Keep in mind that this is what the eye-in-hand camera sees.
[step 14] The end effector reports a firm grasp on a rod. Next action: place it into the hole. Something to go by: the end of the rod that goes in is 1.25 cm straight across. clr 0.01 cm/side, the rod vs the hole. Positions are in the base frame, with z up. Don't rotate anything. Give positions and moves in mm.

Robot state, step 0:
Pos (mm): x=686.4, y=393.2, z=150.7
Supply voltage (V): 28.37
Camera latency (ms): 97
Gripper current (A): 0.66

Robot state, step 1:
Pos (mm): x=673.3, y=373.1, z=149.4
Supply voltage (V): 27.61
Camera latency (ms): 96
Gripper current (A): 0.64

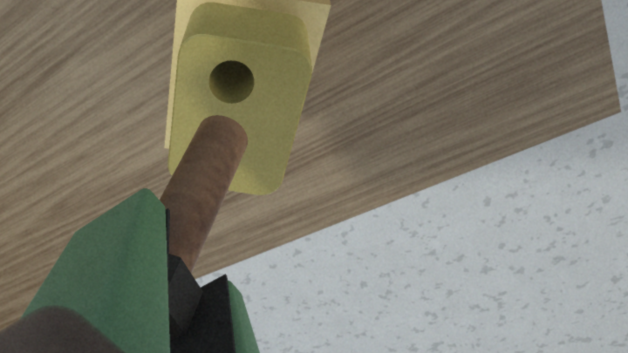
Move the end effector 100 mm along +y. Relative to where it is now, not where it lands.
x=0.0, y=100.0, z=0.0
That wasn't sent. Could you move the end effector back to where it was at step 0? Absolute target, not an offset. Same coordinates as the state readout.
x=686.4, y=393.2, z=150.7
